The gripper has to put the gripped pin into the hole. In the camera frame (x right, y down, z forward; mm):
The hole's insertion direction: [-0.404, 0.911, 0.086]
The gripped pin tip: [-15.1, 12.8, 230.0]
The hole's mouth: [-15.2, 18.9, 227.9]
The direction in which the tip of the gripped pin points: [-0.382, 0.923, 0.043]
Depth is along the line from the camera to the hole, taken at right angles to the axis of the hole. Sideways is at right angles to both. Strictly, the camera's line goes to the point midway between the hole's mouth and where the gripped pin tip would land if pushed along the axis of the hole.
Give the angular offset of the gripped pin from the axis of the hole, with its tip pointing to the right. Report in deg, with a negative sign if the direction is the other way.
1
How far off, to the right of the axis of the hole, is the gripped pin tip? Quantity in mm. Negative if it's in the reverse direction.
-2.3
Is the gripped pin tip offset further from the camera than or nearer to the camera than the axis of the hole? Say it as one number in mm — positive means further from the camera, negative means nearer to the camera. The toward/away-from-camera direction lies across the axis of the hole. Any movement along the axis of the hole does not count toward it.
2.7
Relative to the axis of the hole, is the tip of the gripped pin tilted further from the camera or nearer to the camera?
Nearer
